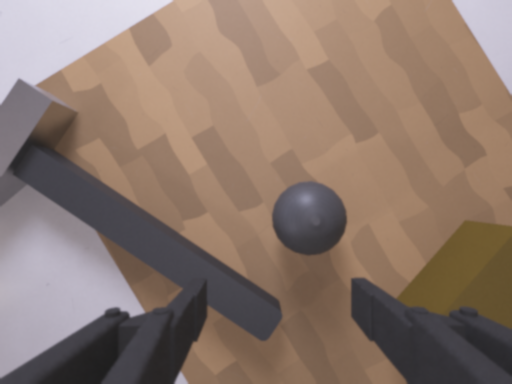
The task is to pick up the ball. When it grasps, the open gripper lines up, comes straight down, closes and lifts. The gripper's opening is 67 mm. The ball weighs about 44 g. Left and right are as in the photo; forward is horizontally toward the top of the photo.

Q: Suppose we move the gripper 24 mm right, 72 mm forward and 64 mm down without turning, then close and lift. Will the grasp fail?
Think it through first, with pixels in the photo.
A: Open fingertips: [257, 160] and [352, 159]
Their height above the table: 28 mm
Way in: clear.
Between the pads: nothing. They close 6 mm to the side of it.
Answer: Yes.

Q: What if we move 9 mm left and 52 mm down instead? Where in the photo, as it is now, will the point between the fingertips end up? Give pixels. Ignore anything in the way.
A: [259, 267]

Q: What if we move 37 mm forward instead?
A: [278, 217]

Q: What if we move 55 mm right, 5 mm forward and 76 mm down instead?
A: [345, 252]
